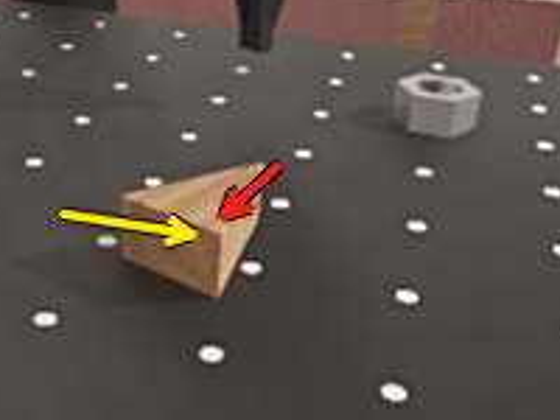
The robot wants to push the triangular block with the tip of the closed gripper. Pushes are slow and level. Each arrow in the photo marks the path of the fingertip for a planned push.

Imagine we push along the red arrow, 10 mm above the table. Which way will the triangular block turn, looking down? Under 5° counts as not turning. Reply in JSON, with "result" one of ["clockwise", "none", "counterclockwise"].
{"result": "clockwise"}
